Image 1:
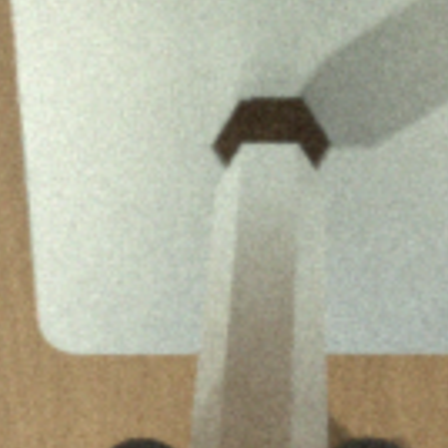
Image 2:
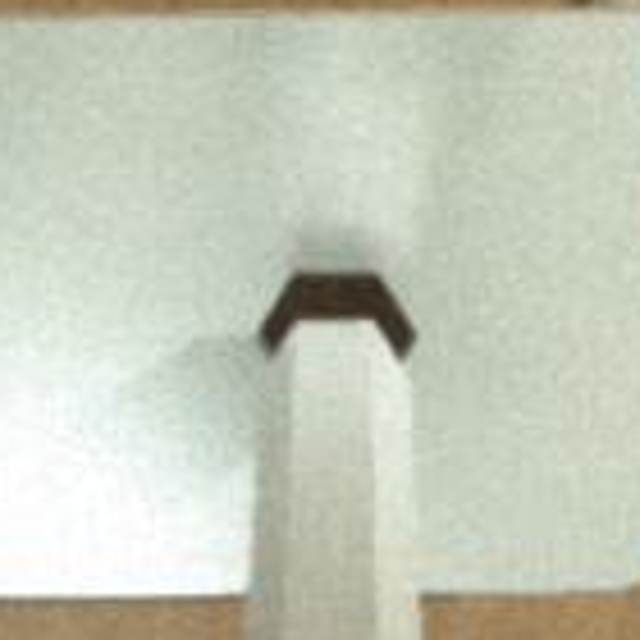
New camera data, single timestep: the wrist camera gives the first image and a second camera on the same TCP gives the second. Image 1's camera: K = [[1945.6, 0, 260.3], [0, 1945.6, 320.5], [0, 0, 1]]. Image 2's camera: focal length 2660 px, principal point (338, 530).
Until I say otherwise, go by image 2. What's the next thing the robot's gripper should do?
Move the grasped part 0.7 mm to the far side. Then push it straight in.
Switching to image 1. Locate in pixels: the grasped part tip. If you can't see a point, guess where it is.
(270, 187)
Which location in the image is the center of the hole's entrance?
(272, 146)
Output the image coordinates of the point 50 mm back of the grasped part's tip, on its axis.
(260, 405)
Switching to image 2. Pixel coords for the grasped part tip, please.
(335, 379)
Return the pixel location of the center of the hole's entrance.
(336, 337)
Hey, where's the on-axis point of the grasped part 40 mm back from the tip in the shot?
(332, 612)
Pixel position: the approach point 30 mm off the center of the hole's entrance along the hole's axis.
(332, 493)
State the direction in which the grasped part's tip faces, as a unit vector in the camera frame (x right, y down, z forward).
[0.00, -0.51, 0.86]
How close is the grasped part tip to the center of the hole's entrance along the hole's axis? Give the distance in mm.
10.2 mm
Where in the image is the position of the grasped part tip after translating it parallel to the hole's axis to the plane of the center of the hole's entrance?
(336, 330)
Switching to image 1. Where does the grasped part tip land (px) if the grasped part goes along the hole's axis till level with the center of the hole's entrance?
(272, 151)
